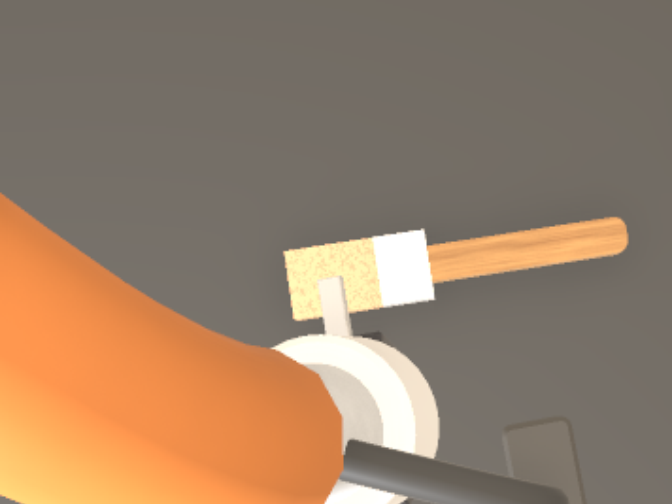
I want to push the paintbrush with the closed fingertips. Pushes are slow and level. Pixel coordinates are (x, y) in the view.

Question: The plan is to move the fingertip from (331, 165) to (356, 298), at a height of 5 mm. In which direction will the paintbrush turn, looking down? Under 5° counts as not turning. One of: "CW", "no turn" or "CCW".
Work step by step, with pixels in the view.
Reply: In the view, it goes mostly down.
The center of mass is at (434, 263).
The push's line passes left of the center of mass.
Pushing down, left of the center of mass, turns it counterclockwise.
Answer: CCW
